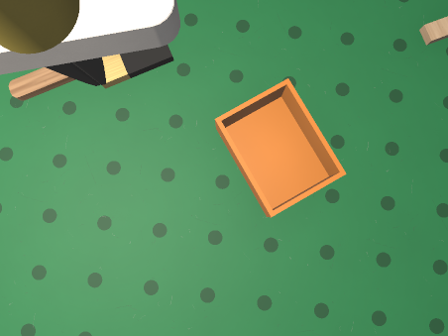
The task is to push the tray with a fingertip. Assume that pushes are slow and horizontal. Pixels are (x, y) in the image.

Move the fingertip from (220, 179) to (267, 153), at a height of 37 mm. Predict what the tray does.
It slides along with almost no turn.
